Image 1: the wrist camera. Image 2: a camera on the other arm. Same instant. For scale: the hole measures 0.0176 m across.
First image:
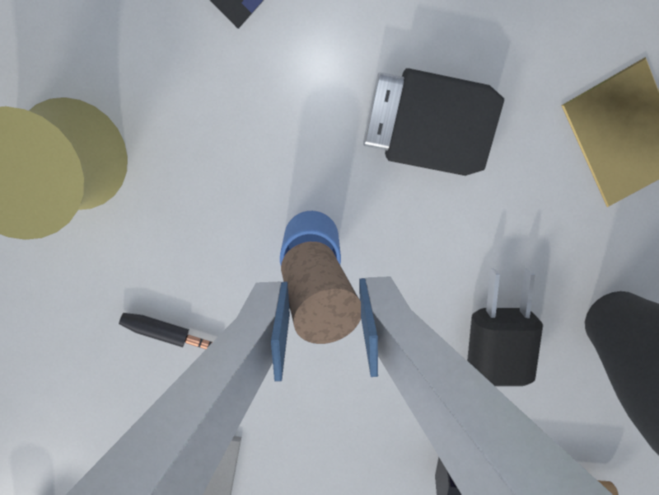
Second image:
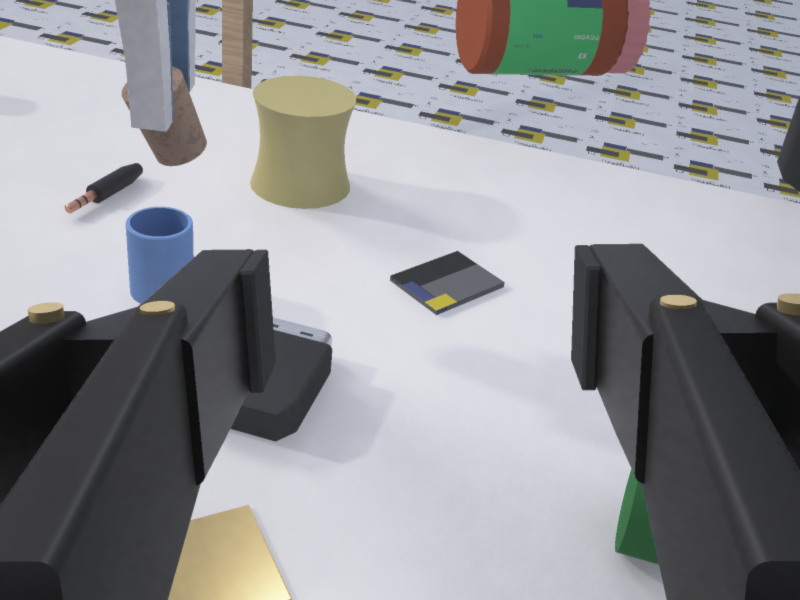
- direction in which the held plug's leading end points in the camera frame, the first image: [-0.25, -0.55, 0.80]

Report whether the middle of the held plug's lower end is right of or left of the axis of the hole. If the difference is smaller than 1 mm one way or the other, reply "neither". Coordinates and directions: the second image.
right

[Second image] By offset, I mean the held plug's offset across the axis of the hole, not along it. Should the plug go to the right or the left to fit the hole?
It should go to the left.
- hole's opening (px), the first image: (310, 259)

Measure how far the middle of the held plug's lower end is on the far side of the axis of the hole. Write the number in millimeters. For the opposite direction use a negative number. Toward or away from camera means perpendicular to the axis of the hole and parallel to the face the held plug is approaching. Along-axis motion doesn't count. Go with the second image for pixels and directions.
-2.1

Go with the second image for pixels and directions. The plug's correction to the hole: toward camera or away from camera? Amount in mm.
Away from camera, 2.1 mm.

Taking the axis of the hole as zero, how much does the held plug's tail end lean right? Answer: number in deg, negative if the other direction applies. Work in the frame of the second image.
-19.3
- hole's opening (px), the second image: (159, 221)
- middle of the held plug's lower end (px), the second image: (181, 149)
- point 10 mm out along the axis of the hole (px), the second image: (158, 193)
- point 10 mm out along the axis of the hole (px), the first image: (309, 270)
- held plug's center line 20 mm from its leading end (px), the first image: (326, 310)
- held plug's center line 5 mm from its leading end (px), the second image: (175, 135)

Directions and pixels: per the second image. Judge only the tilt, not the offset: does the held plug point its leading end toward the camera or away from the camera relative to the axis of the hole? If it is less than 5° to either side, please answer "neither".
away
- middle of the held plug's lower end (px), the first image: (308, 264)
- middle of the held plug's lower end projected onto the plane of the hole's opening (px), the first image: (309, 237)
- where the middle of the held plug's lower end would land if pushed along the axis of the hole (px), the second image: (183, 224)
